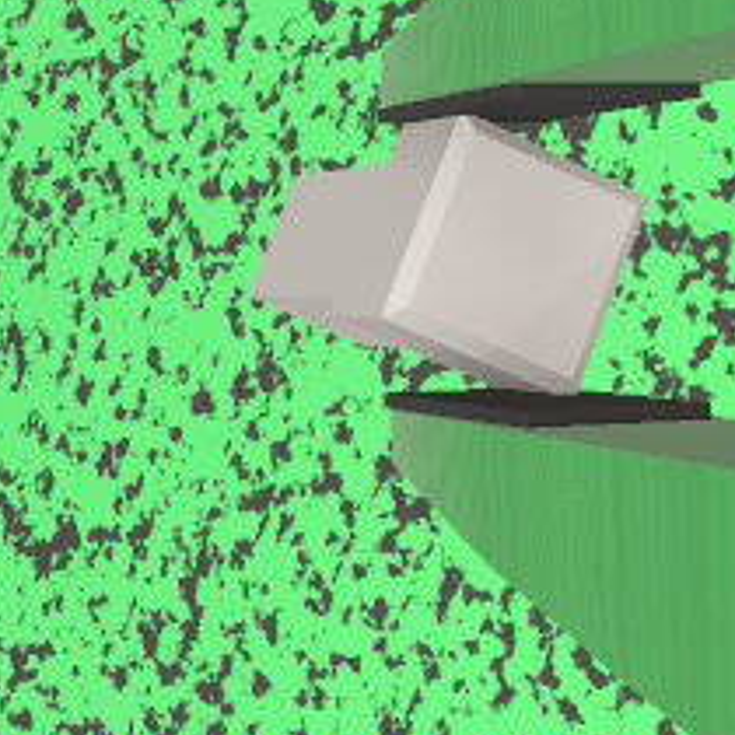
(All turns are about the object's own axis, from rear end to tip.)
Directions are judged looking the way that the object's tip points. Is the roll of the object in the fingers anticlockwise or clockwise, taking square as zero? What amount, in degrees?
24.1° clockwise
